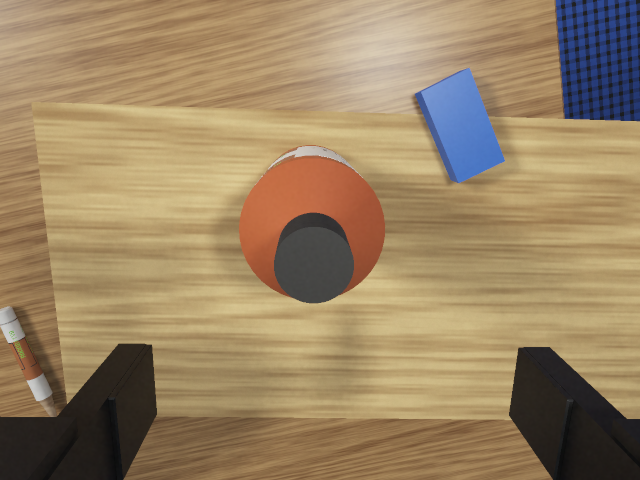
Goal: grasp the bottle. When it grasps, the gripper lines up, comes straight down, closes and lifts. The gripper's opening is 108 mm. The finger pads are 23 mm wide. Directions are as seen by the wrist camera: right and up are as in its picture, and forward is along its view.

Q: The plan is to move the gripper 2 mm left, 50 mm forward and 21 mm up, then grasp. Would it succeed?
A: No
